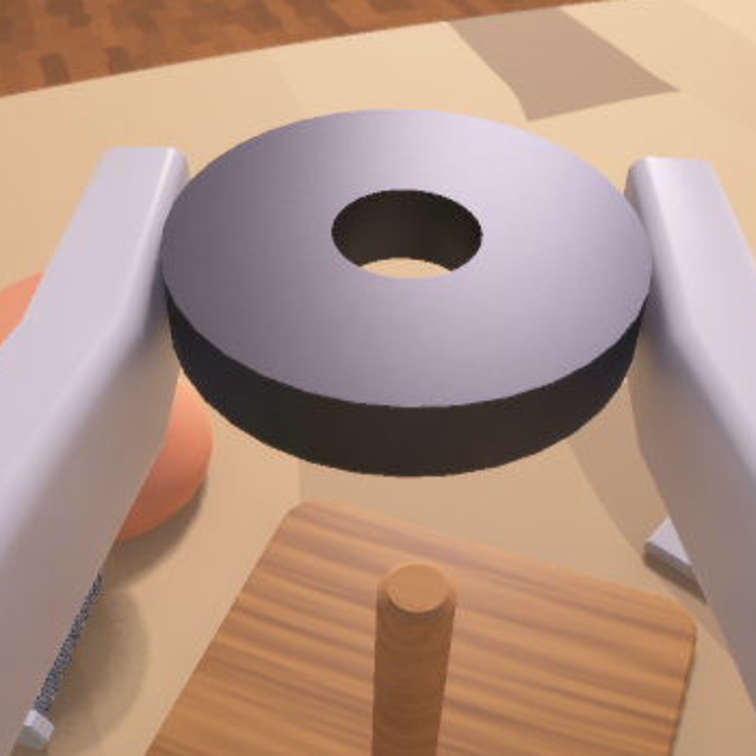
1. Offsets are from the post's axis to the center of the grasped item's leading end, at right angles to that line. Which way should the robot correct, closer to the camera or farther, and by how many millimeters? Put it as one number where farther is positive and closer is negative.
+1 mm
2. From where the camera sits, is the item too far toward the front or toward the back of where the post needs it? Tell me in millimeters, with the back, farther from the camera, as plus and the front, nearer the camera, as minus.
-1 mm
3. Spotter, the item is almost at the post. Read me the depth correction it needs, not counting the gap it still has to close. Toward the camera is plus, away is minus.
-1 mm
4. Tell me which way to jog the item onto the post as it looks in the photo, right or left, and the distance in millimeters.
Right, 3 millimeters
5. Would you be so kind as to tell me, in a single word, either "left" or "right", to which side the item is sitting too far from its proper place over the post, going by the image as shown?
left
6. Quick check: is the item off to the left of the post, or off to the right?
It's off to the left.
